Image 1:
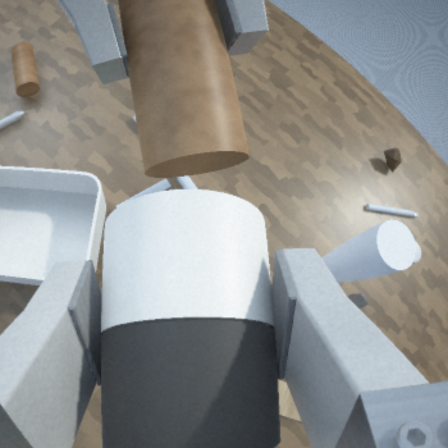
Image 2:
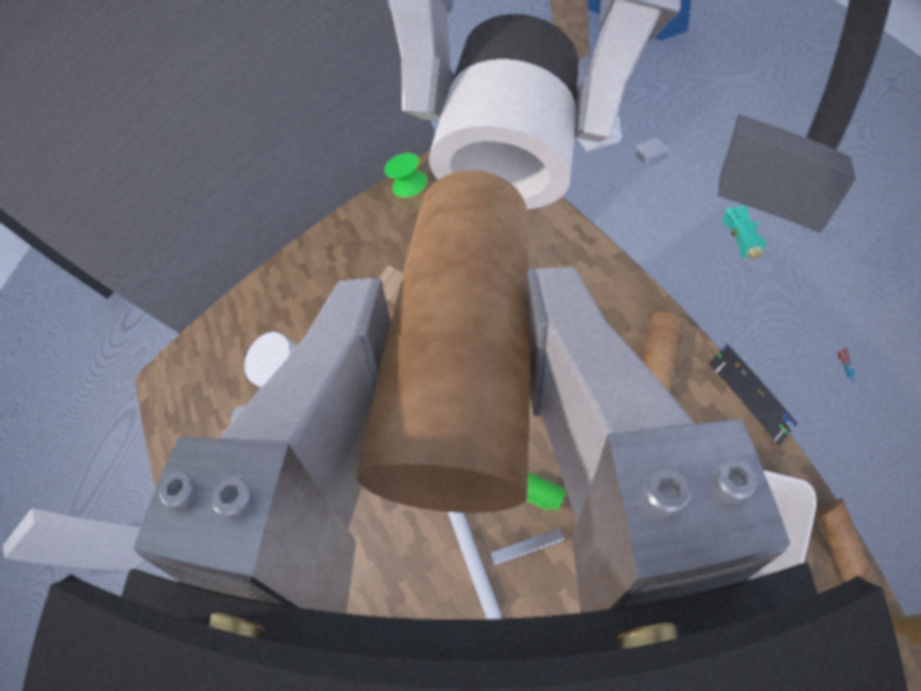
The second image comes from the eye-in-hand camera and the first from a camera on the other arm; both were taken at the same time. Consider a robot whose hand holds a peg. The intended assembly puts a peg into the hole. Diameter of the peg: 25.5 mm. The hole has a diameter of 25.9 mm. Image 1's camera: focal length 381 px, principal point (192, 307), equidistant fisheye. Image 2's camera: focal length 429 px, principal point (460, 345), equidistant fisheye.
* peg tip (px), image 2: (473, 215)
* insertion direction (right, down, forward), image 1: [0.03, 0.97, -0.23]
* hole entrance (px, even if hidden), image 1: (184, 230)
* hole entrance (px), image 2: (499, 172)
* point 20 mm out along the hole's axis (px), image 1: (182, 160)
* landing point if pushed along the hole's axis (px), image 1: (199, 223)
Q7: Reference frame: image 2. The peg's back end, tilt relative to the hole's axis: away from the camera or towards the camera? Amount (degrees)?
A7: 24° towards
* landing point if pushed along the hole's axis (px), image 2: (485, 163)
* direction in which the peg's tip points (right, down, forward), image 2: [0.09, -0.81, 0.58]
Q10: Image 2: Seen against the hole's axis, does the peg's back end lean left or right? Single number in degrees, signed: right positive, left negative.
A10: 4
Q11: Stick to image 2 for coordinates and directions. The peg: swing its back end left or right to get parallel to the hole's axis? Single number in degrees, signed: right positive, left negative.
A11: -4
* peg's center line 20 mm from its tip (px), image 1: (183, 90)
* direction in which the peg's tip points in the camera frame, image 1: [0.16, 0.97, 0.17]
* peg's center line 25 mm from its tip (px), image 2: (464, 291)
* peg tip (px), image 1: (197, 165)
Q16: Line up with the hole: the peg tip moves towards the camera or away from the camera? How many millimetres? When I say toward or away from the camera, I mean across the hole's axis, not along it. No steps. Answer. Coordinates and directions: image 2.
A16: 3 mm away
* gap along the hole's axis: 16 mm
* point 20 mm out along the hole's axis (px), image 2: (486, 239)
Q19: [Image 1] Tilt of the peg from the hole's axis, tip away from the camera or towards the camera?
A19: away
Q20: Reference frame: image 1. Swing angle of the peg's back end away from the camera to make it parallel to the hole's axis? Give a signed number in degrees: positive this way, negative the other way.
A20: 23
